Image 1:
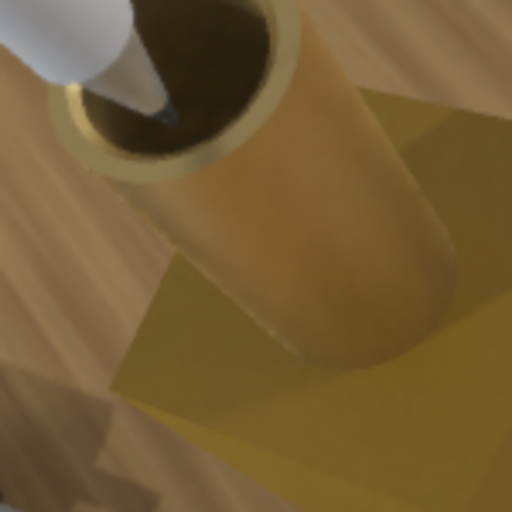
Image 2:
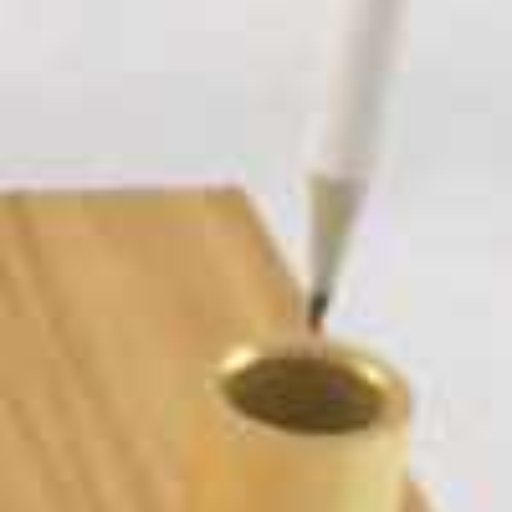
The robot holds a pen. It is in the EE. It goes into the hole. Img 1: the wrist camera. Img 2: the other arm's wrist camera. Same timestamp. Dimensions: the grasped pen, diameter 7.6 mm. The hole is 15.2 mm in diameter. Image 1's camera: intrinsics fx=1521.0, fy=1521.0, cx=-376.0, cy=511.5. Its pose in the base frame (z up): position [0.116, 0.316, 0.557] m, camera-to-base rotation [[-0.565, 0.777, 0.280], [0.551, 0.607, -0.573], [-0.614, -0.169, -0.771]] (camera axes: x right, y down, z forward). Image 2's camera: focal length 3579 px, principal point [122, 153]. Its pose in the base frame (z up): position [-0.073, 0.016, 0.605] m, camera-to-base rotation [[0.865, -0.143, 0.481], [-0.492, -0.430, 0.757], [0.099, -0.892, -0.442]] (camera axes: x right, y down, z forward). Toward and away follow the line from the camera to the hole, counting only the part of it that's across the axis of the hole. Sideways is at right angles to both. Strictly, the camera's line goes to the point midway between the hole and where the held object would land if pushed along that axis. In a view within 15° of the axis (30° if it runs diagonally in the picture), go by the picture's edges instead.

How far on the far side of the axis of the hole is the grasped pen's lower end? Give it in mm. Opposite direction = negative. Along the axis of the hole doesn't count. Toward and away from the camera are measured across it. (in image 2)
7
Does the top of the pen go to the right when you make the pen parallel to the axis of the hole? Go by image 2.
No
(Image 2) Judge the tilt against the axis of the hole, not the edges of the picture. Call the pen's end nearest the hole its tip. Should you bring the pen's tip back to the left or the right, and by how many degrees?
The right, 2.1°
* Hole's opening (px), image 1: [167, 60]
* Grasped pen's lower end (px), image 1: [173, 120]
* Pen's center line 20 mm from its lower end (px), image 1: [64, 17]
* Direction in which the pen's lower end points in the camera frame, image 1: [0.64, 0.15, 0.75]
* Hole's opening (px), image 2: [305, 387]
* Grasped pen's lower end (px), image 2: [314, 329]
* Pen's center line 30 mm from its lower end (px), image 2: [367, 41]
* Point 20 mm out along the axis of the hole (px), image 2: [332, 196]
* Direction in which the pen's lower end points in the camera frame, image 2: [-0.14, 0.89, 0.44]
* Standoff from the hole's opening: 3 mm
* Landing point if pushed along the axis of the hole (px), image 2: [311, 353]
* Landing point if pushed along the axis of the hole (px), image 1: [184, 132]
